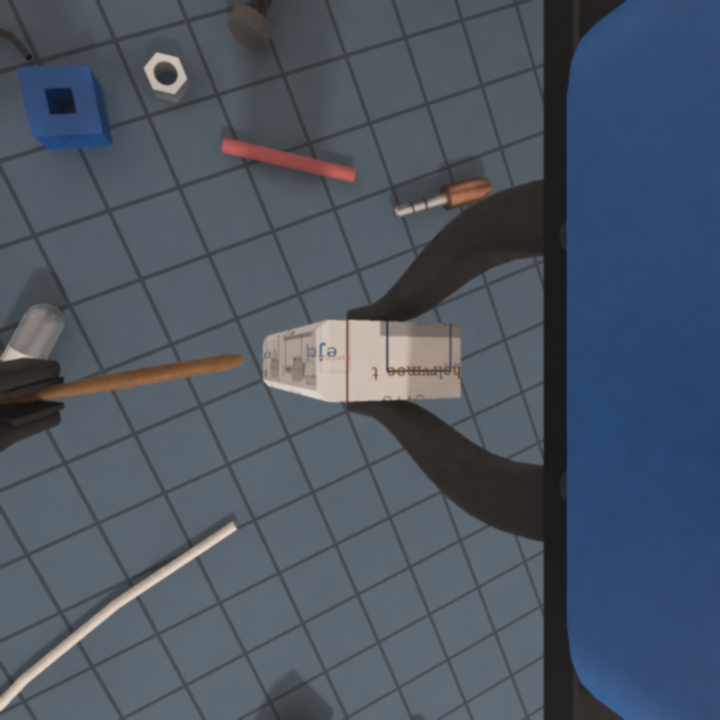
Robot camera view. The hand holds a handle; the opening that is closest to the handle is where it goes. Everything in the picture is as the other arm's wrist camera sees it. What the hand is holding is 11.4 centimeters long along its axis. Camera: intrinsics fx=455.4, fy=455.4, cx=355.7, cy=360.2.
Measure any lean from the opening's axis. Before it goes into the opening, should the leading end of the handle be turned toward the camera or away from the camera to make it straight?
away

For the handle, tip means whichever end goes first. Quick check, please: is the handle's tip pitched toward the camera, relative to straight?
Yes

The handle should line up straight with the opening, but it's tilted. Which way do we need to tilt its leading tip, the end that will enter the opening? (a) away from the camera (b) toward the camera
a

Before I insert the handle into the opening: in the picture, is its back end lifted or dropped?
Dropped

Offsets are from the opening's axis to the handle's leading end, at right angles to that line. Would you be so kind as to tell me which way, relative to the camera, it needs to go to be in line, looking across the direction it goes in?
Toward the camera

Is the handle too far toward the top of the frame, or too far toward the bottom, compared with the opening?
Too far toward the top

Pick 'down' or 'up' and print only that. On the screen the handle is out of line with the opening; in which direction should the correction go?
down

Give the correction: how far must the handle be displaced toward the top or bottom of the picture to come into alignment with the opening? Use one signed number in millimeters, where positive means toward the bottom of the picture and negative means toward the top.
+2.5 mm
